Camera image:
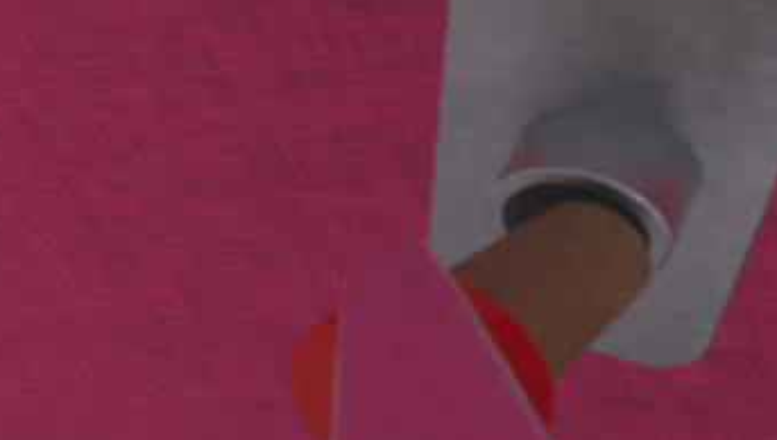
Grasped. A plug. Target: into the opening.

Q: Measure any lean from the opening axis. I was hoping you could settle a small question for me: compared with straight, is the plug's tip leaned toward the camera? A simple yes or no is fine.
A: No

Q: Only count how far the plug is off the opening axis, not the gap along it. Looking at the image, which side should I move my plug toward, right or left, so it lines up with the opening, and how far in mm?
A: Left, 2.4 mm

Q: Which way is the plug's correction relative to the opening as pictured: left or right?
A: Left

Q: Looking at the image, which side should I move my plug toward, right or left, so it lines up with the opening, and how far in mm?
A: Left, 2.4 mm

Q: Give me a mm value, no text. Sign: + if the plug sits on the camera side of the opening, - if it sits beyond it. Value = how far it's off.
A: 3.4

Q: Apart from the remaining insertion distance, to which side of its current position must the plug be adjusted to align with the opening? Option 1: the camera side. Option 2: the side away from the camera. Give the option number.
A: 2

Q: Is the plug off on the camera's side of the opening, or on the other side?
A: the camera's side

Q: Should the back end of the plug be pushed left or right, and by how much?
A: Right, 16.8°
